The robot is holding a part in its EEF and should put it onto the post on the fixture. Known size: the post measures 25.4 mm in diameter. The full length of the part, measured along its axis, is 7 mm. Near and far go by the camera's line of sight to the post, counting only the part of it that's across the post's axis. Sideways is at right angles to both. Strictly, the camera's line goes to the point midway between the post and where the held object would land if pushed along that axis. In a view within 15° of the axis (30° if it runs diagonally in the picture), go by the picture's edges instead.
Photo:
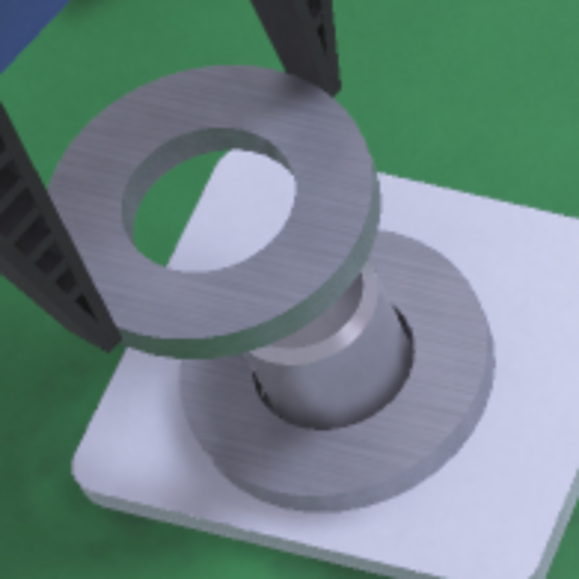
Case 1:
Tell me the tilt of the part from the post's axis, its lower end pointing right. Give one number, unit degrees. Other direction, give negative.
-1

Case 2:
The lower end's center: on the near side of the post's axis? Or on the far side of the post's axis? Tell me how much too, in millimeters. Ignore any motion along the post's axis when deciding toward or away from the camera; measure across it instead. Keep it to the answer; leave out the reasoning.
10 mm to the far side

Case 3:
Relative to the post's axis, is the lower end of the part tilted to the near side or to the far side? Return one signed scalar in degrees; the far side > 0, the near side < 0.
-1
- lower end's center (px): x=219, y=221
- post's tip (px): x=299, y=292
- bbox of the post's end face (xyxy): [234, 238, 363, 347]
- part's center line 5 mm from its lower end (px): x=211, y=205
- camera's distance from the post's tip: 62.8 cm
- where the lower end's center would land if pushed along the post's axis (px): x=243, y=265
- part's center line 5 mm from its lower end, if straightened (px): x=211, y=205
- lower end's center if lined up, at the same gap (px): x=276, y=248
